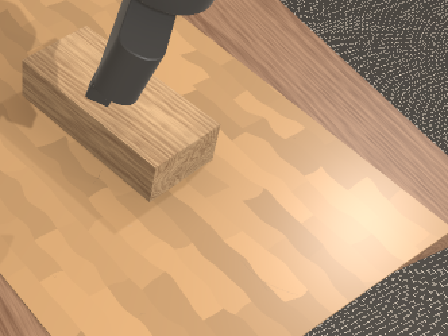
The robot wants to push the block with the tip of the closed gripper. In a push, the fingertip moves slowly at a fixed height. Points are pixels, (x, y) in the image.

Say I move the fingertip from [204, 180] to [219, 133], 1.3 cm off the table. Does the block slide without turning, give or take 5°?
No.

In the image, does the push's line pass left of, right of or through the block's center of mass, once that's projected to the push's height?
Right of it

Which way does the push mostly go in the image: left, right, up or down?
up
